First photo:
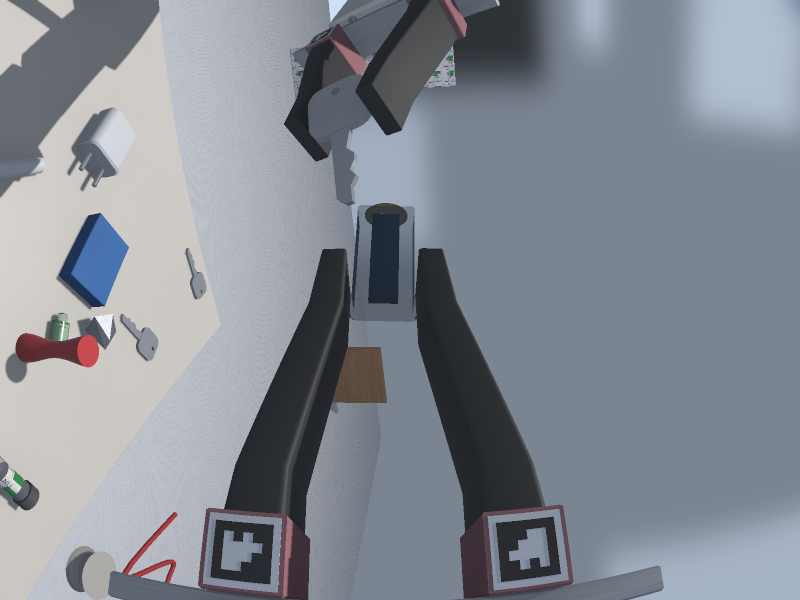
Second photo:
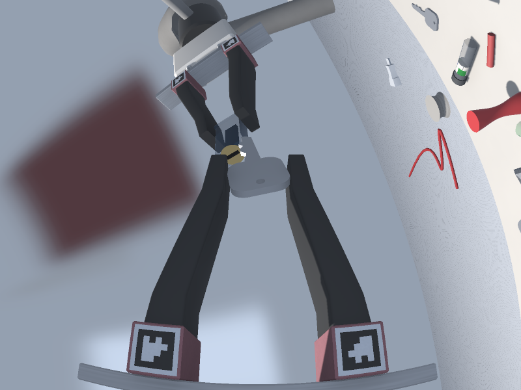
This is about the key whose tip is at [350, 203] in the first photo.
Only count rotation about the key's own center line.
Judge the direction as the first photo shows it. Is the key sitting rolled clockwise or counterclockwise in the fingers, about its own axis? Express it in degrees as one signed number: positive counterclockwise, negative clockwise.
-7
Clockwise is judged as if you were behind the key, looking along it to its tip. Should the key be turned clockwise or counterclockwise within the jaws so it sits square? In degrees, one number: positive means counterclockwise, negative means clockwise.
-7
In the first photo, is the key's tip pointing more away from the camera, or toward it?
toward
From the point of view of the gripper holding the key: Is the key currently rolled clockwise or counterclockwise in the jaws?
counterclockwise
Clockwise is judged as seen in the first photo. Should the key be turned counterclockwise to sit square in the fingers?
yes
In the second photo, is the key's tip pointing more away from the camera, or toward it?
away
